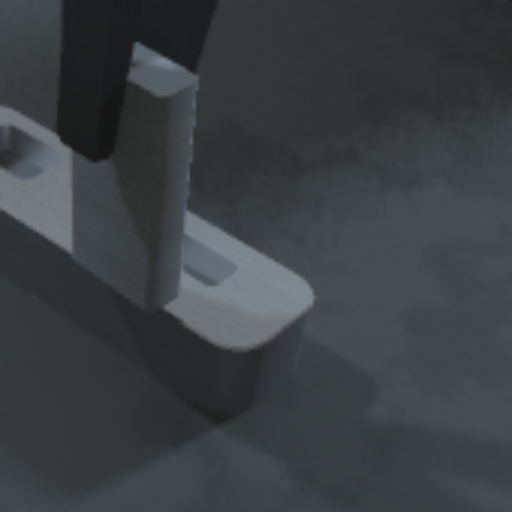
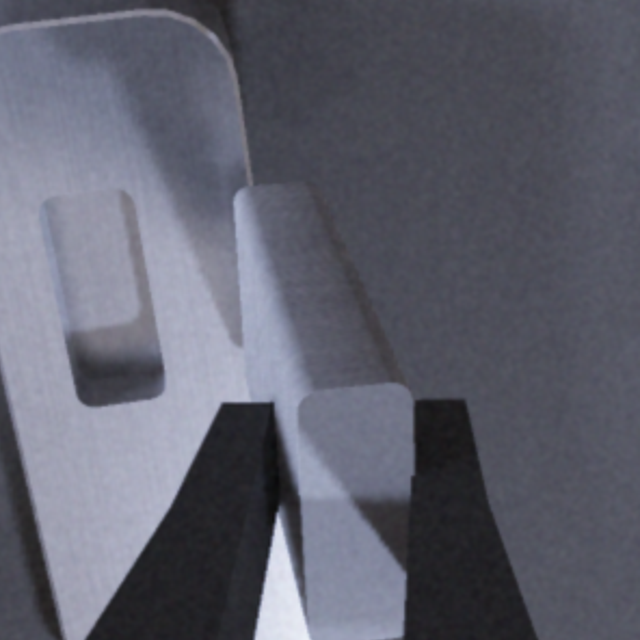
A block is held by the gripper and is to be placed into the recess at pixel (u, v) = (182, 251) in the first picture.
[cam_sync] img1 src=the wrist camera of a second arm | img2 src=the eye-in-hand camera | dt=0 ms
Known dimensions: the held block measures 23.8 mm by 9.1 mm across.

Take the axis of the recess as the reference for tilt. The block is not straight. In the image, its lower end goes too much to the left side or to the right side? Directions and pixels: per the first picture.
right
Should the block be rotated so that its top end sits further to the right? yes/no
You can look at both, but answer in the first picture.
yes
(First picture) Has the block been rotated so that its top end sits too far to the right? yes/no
no
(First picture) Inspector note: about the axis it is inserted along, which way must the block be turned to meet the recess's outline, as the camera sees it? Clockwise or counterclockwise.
counterclockwise
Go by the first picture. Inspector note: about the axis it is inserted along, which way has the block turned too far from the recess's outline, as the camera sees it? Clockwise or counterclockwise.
clockwise
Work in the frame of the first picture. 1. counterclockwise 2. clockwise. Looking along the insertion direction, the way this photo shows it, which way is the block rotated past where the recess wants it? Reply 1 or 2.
2
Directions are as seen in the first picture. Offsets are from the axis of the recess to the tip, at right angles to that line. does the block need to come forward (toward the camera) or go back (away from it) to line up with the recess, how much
back, 14.9 mm
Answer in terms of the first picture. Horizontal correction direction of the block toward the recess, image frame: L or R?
R
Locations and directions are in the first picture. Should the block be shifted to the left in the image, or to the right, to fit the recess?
It should be shifted to the right.
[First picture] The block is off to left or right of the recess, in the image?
Left
